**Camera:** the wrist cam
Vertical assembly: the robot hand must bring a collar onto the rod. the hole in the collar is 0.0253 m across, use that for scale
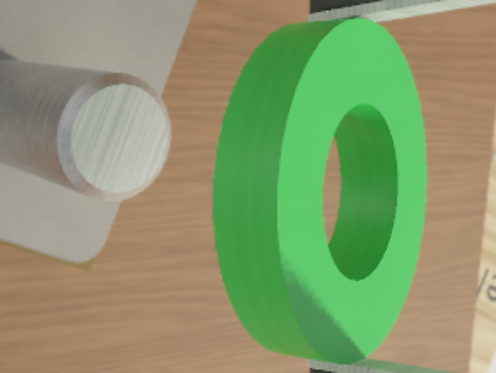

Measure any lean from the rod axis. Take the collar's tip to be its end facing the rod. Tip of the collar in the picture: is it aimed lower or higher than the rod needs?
lower
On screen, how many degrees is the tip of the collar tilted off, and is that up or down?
10.1°, down
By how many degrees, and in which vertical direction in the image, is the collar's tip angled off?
10.1° down
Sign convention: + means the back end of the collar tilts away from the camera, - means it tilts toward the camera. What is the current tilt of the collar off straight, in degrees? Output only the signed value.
+20.1
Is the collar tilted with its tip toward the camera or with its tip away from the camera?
It's tilted 20.1° with its tip toward the camera.
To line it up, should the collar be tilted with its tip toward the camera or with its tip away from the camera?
Tilt it 20.1° with its tip away from the camera.
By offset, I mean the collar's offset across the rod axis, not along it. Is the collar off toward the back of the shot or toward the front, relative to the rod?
Toward the back
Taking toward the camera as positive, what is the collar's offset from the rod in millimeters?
-5.9 mm
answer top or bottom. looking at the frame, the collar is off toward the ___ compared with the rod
bottom
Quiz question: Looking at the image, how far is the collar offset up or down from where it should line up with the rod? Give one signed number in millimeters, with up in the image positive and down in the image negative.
-0.7 mm
